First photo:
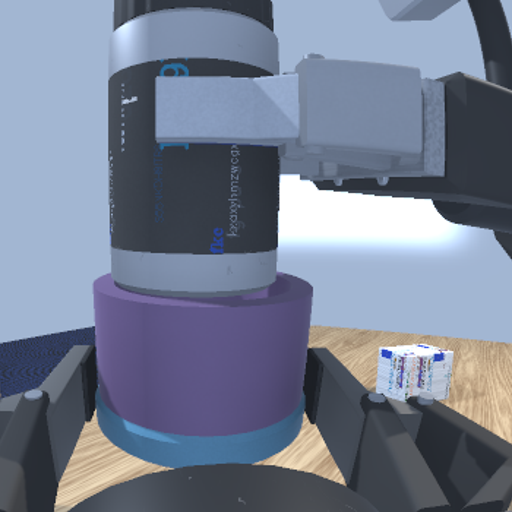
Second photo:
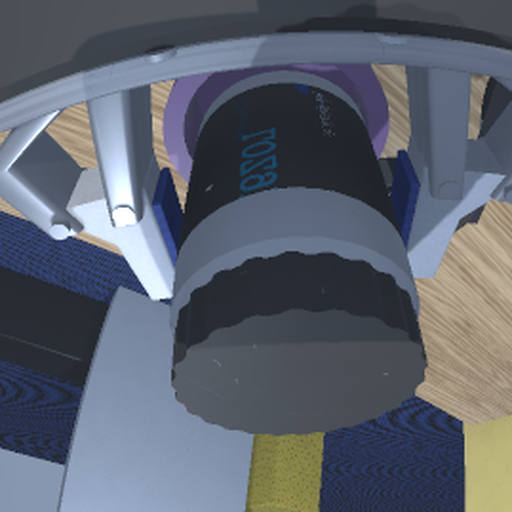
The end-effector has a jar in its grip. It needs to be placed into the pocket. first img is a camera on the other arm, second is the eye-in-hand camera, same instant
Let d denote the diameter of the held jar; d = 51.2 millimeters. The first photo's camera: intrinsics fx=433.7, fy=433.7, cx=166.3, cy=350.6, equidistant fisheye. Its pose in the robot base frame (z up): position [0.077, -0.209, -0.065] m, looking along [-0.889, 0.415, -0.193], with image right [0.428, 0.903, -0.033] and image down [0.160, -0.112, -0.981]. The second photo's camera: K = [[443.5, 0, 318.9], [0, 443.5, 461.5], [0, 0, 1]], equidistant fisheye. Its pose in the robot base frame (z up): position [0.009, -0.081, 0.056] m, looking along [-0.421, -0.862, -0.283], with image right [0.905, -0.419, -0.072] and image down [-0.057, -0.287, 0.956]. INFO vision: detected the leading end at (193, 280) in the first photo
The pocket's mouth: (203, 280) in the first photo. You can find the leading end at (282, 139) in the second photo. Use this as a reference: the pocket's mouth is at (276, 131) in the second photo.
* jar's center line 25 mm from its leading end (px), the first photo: (194, 200)
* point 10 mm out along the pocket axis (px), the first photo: (203, 248)
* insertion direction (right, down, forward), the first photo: [0.00, 0.94, 0.35]
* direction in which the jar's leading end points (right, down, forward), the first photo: [0.00, 0.94, 0.35]
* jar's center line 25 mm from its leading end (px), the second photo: (285, 183)
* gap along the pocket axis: 0.2 mm
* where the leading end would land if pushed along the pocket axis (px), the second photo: (282, 139)
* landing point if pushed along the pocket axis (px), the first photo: (193, 280)
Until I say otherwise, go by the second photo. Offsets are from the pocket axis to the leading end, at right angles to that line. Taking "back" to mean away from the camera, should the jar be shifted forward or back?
forward
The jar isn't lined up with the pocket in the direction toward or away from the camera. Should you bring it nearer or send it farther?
Nearer
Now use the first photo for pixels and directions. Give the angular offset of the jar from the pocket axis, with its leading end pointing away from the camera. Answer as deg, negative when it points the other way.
0
